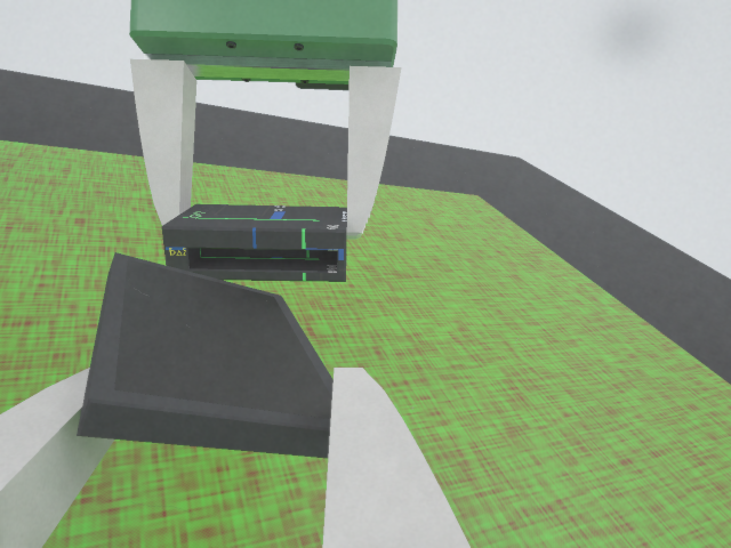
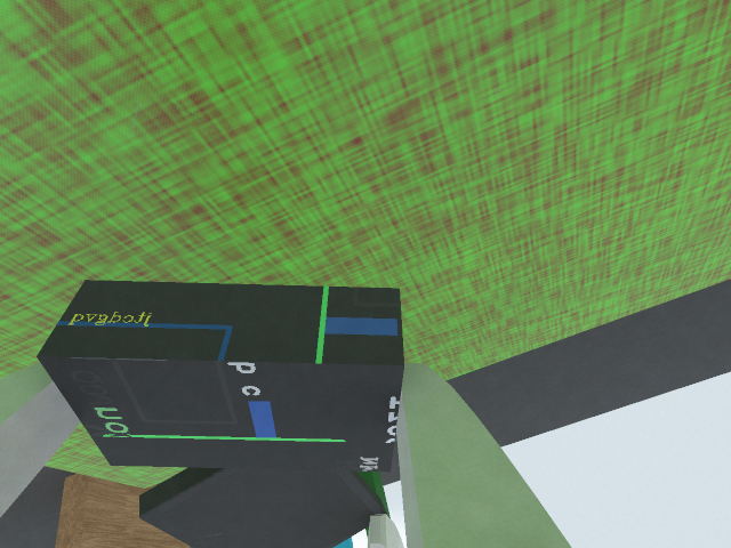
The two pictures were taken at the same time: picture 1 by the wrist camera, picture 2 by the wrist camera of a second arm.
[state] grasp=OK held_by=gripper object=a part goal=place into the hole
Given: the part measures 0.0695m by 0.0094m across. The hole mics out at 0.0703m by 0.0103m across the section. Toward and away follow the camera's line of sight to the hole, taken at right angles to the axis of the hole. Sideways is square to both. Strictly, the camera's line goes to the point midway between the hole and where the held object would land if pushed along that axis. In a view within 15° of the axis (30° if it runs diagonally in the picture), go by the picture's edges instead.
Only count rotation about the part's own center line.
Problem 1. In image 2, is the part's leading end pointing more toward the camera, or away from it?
toward
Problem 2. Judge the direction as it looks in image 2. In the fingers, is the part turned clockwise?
no
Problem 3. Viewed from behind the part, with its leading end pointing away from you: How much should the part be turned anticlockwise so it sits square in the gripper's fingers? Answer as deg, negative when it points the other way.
23
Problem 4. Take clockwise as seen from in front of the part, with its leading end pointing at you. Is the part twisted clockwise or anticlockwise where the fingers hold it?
anticlockwise
